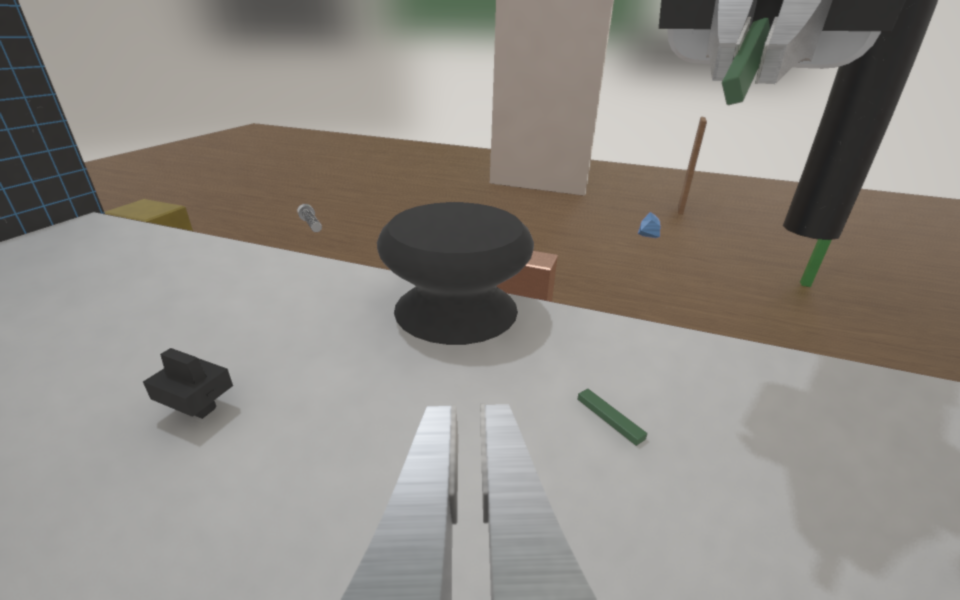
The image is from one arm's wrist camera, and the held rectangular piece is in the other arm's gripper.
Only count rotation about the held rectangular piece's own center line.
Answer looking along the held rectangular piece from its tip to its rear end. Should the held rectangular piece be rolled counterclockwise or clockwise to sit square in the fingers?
Clockwise
